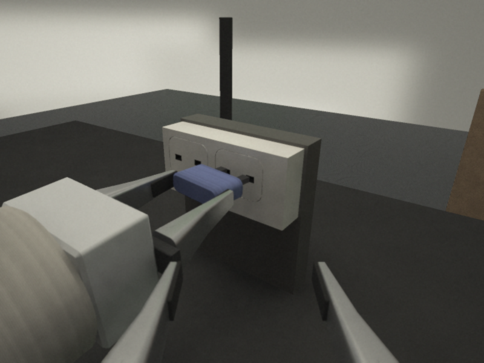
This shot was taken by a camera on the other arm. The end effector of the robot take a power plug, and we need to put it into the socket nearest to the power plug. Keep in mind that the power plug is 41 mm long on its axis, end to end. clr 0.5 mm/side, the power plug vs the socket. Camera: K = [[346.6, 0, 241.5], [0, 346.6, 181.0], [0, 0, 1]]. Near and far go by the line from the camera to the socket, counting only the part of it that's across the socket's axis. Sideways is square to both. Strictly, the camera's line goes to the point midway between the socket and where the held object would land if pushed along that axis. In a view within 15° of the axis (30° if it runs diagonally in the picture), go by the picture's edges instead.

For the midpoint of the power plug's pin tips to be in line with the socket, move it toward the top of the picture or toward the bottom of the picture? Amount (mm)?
Down, 2 mm

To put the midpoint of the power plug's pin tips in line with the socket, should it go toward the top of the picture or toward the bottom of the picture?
Down

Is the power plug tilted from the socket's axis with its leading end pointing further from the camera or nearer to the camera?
Nearer

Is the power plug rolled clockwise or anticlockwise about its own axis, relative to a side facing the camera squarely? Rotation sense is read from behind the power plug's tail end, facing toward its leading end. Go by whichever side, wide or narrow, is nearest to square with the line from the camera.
Clockwise

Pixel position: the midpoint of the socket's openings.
[237, 175]

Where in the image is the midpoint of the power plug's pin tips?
[235, 173]

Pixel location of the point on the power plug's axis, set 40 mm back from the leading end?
[194, 190]

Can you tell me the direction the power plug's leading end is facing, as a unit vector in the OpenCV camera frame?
[0.66, -0.29, 0.69]

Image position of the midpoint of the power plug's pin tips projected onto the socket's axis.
[235, 176]

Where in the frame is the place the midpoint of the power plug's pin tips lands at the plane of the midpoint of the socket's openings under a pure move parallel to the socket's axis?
[237, 172]
